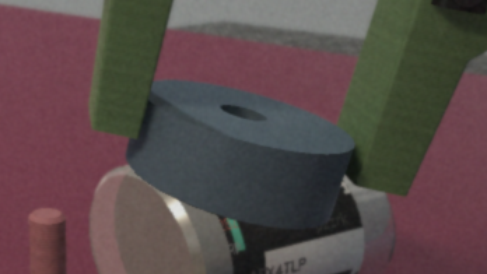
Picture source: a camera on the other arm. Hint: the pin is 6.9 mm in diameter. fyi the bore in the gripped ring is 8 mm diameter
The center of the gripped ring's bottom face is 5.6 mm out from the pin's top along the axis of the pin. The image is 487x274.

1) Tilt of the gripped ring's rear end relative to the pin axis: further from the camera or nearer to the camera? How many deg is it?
Nearer, 2°
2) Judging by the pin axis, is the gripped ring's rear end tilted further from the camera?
No
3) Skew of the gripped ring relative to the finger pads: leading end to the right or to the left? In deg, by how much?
0°
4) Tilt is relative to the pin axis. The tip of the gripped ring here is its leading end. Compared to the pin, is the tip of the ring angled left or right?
Left.
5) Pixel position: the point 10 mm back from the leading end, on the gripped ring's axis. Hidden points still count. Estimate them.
(237, 132)
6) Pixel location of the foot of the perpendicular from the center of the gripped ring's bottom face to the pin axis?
(46, 185)
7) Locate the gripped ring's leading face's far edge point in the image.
(214, 150)
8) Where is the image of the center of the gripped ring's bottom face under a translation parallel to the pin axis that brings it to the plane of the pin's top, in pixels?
(223, 209)
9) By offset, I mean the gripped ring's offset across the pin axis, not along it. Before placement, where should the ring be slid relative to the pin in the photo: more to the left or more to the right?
It should be slid more to the left.
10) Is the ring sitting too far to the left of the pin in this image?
No
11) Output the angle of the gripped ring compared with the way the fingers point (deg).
0°
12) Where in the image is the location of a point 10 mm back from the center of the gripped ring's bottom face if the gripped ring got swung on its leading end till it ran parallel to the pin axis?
(223, 129)
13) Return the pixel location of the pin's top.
(47, 213)
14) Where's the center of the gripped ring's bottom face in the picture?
(223, 181)
